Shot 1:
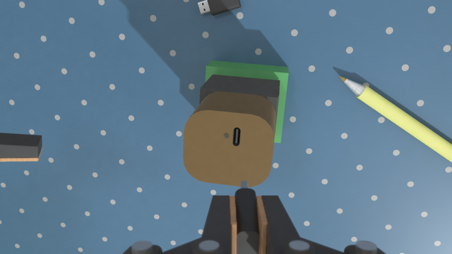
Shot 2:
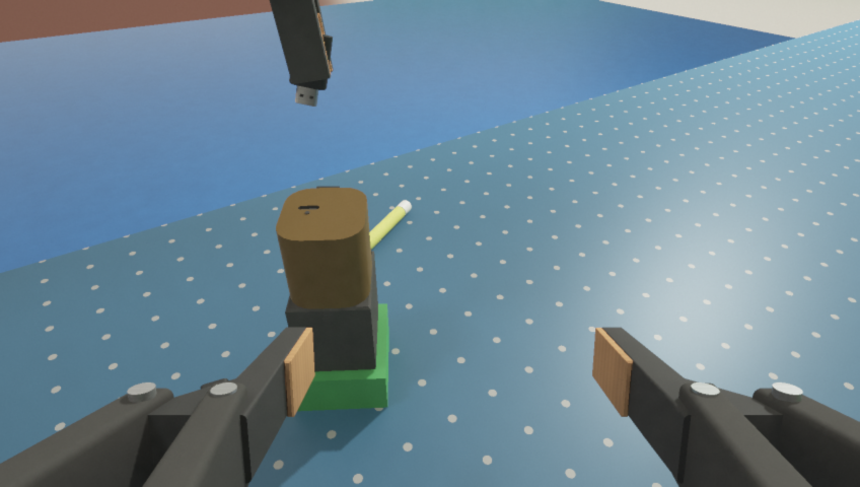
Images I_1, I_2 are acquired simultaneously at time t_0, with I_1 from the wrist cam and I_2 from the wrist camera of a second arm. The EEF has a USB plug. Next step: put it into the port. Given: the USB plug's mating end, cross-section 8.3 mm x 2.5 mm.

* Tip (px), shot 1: (244, 189)
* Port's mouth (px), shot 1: (236, 136)
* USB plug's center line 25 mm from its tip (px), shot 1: (247, 245)
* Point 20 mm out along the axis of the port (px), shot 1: (230, 153)
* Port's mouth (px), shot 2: (308, 207)
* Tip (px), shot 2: (305, 104)
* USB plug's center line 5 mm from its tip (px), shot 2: (307, 91)
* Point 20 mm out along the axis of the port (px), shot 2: (301, 165)
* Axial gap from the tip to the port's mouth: 42.0 mm
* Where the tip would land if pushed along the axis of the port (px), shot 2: (319, 198)
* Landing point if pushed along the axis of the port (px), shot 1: (253, 146)

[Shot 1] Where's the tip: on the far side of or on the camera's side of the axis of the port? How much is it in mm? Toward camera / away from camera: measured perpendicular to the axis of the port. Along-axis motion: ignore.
Far side, 2.1 mm

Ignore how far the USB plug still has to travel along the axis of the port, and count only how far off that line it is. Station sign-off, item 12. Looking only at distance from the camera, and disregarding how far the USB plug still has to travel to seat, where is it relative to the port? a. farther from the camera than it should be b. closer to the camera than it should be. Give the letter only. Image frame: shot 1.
a

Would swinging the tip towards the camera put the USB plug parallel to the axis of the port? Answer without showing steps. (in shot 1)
No

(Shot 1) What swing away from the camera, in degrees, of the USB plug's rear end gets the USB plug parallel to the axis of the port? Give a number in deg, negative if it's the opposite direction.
-11

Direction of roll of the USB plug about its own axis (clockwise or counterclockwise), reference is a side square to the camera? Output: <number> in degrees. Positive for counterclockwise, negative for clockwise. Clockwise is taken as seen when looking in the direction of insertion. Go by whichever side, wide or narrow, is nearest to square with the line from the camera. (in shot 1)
-4

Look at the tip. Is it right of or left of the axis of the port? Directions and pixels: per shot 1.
Right

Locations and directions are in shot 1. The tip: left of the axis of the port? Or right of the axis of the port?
Right

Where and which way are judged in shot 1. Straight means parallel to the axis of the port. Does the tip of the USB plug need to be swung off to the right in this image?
Yes.
